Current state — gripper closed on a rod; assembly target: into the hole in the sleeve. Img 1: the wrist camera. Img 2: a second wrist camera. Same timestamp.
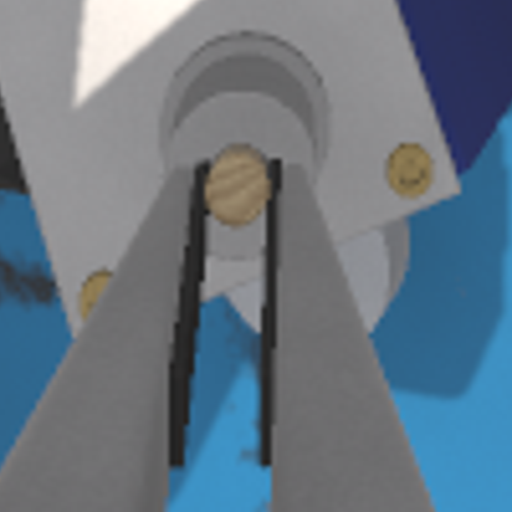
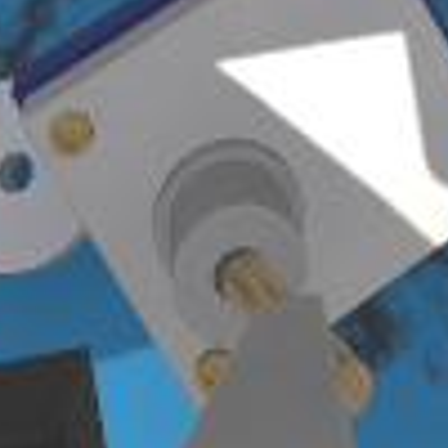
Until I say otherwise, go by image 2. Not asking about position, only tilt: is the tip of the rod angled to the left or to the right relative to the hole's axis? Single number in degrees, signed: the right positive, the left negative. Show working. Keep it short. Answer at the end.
Tip at (243, 277)
30 mm back along its center line: (339, 381)
If it were straight, that would be at (268, 402)
The difference has a component of 73.9 px to the right
At about 8.76 px/mm, that's 73.9 / 8.76 = 8.4 mm
Its tail end leans asin(8.4 / 30) = 16° that way, so its tip points to the left
Final answer: -16
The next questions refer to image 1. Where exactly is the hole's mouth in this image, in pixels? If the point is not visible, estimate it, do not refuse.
(239, 176)
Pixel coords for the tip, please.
(239, 174)
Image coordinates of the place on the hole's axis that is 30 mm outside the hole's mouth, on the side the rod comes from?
(227, 286)
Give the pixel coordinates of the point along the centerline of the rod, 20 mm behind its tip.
(238, 183)
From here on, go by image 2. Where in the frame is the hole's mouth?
(240, 274)
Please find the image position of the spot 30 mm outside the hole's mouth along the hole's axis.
(264, 398)
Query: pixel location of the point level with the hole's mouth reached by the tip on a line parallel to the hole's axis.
(243, 274)
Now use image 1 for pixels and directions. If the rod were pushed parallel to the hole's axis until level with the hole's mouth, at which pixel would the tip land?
(240, 172)
